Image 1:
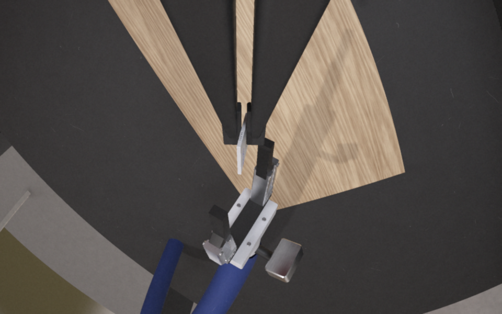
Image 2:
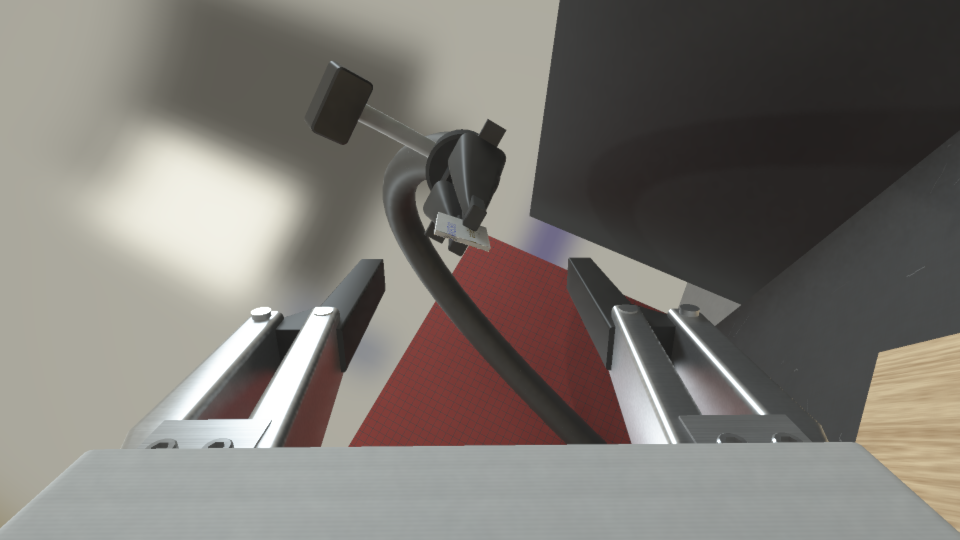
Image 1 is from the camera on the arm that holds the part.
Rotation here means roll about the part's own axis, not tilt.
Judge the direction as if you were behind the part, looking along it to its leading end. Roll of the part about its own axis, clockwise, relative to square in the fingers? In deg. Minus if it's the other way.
10
